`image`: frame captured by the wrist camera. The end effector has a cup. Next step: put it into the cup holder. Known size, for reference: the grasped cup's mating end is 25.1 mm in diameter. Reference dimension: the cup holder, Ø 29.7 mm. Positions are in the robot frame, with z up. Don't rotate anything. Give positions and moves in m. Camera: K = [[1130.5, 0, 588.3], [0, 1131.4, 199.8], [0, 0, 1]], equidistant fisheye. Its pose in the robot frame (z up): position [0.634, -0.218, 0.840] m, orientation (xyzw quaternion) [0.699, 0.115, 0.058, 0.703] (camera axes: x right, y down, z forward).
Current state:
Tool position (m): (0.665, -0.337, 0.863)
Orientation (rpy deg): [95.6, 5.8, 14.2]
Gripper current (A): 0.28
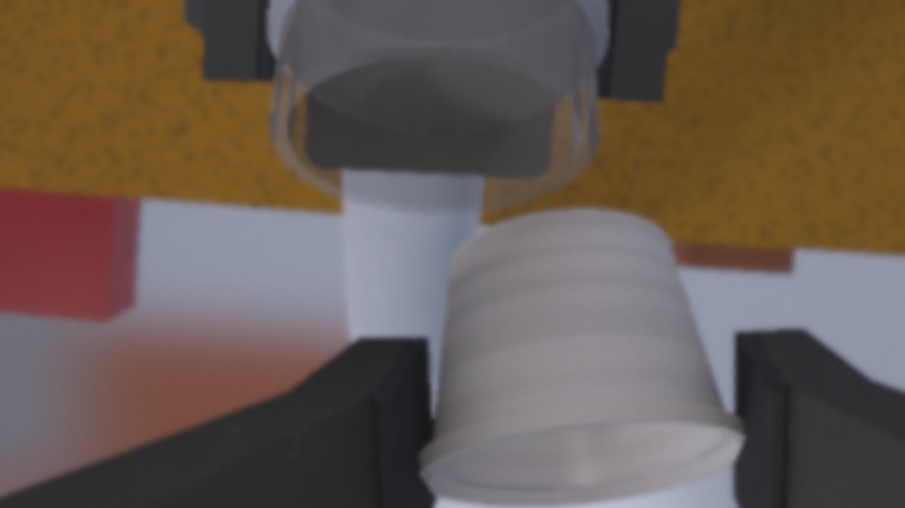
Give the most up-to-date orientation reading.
[95.6, 5.8, 14.2]

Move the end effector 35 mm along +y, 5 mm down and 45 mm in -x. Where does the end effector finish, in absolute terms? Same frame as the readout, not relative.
(0.620, -0.302, 0.858)

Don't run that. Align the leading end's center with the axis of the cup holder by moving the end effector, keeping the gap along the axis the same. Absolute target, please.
(0.648, -0.322, 0.855)
